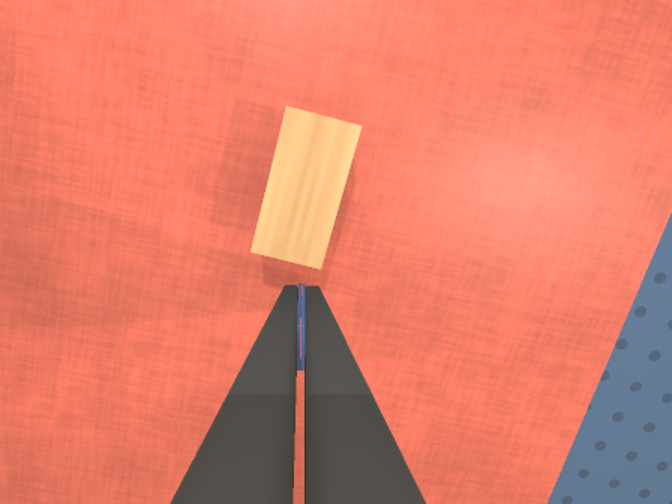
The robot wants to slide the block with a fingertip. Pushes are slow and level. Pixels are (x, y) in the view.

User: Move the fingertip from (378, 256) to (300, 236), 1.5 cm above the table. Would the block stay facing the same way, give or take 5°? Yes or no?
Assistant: No
